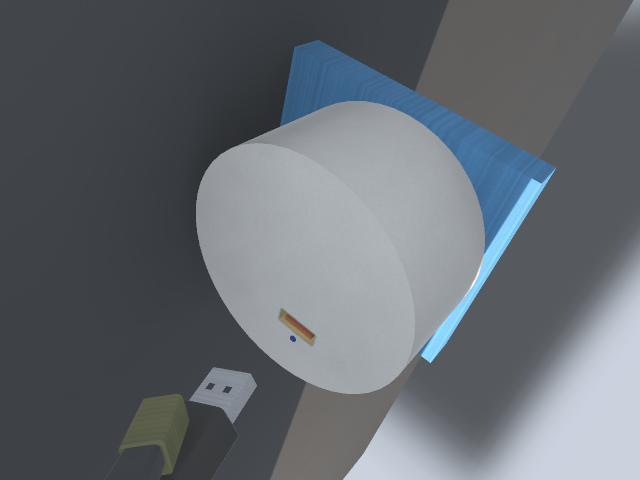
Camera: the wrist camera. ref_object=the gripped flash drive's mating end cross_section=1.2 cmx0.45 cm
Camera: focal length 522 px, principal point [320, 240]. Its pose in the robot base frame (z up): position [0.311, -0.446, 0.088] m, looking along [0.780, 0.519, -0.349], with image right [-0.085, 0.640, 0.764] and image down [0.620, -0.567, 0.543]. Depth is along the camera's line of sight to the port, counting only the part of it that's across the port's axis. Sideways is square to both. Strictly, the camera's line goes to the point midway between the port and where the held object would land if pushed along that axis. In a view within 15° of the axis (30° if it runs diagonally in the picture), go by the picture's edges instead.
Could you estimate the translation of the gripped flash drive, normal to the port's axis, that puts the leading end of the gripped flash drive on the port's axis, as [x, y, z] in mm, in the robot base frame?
[0.6, -0.1, 0.5]
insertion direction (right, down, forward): [0.61, -0.43, 0.66]
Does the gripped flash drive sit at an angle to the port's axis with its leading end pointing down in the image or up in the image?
up
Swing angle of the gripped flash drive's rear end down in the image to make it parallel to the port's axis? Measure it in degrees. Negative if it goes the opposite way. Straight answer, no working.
-14
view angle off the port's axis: 56°
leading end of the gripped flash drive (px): [235, 375]
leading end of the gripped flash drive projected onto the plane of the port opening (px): [295, 324]
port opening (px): [296, 327]
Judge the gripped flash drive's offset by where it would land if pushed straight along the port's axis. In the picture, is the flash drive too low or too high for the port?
It's too high in the picture.
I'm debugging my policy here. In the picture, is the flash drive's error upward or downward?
Upward
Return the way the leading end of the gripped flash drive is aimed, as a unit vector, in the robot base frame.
[0.13, 0.96, -0.24]
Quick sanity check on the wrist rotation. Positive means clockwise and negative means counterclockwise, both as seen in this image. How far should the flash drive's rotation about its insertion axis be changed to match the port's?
31°
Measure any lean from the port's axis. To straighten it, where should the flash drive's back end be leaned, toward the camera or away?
It should be leaned away from the camera.
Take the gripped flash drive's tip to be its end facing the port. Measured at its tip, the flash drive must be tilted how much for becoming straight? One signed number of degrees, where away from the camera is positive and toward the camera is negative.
-2°
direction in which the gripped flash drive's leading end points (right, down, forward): [0.42, -0.59, 0.69]
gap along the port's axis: 23.3 mm
